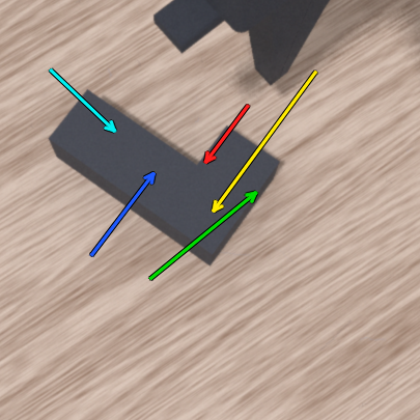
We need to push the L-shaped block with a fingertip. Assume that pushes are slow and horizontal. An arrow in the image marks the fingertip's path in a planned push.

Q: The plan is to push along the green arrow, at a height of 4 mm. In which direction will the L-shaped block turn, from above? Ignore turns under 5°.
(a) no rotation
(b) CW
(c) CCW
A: c
